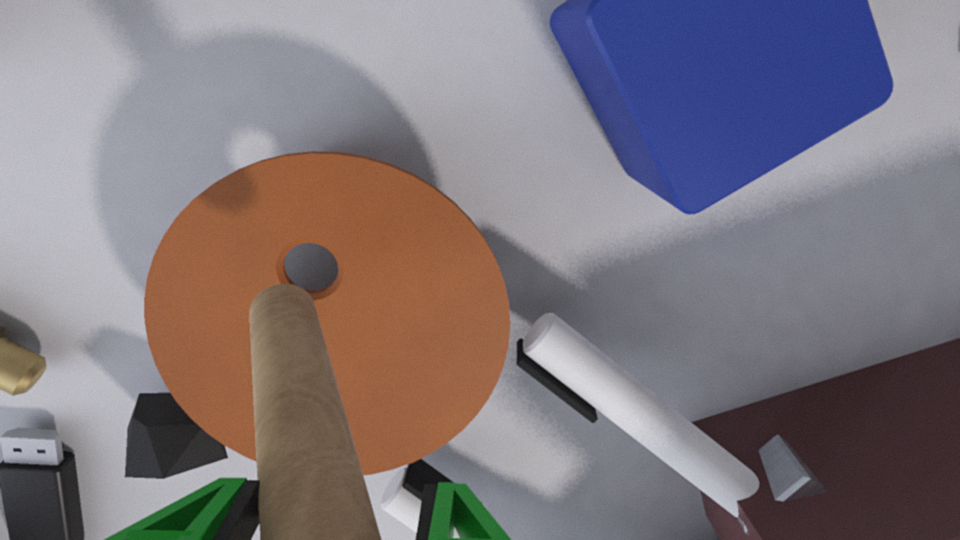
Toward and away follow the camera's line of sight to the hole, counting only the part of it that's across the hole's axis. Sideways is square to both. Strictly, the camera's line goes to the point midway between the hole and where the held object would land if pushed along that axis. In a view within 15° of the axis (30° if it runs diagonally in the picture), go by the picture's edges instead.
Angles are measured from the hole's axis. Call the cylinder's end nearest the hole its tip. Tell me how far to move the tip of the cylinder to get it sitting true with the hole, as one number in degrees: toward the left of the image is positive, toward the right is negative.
-14°
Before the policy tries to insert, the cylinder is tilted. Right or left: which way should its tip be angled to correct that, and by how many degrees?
Right, 14 degrees
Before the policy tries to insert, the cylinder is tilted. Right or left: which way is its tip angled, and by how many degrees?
Left, 14 degrees
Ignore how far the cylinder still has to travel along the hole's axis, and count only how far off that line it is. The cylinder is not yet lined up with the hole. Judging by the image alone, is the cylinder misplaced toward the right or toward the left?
Toward the left
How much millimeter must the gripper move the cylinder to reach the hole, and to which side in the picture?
0.8 mm to the right
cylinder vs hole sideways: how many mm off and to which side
0.8 mm, left
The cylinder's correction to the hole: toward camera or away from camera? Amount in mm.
Toward camera, 0.7 mm.
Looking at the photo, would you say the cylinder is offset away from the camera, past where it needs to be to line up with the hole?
Yes
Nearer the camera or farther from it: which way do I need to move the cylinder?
Nearer the camera.
